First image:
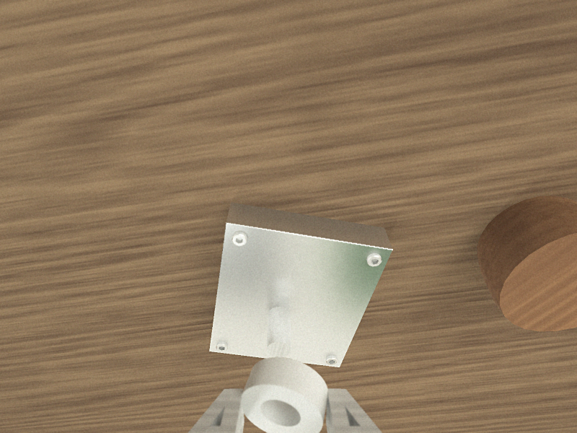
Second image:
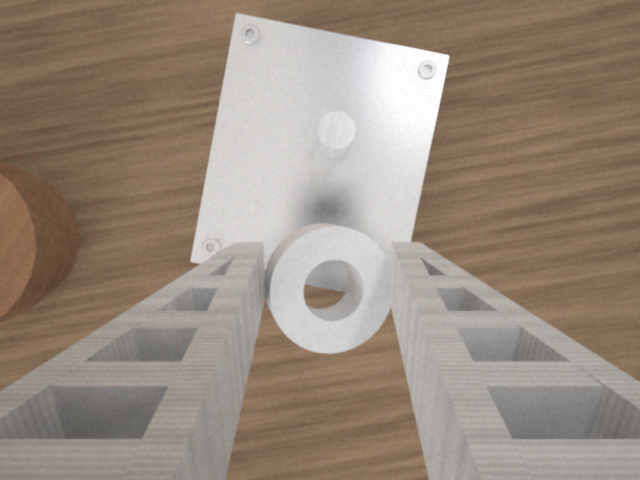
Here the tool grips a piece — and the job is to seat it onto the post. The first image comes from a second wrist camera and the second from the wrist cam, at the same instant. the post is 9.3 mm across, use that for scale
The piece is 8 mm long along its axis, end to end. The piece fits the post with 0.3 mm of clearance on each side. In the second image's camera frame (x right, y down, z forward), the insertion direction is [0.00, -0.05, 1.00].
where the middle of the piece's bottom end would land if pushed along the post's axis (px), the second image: x=323, y=261
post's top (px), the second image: x=336, y=130
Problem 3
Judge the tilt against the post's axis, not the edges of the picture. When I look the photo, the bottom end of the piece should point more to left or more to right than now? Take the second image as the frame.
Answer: right
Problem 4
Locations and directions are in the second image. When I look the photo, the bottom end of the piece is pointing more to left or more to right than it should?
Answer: left
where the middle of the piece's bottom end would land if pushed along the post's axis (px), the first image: x=287, y=287
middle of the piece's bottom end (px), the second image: x=321, y=281
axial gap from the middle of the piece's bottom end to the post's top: 35.0 mm
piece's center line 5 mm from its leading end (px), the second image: x=329, y=286
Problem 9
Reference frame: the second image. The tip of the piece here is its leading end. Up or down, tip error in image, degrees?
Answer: Up 3°
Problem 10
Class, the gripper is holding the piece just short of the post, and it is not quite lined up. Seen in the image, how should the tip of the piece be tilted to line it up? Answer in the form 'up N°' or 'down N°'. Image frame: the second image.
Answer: down 3°
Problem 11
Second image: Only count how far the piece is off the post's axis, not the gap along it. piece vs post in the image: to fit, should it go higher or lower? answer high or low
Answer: high
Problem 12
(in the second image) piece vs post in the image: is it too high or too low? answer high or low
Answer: low
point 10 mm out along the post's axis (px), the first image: x=278, y=373
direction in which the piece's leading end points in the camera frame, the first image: [0.25, -0.49, 0.83]
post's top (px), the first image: x=278, y=349
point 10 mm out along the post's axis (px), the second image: x=337, y=121
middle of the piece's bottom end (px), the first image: x=288, y=384
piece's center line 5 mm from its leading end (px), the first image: x=283, y=402
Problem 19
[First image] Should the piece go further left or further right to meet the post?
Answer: left
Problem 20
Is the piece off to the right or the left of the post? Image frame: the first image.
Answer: It's off to the right.
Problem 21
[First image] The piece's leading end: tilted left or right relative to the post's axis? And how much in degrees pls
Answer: right, 15°
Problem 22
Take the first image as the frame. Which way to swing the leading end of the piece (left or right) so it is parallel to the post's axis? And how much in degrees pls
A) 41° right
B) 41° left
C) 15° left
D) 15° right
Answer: C
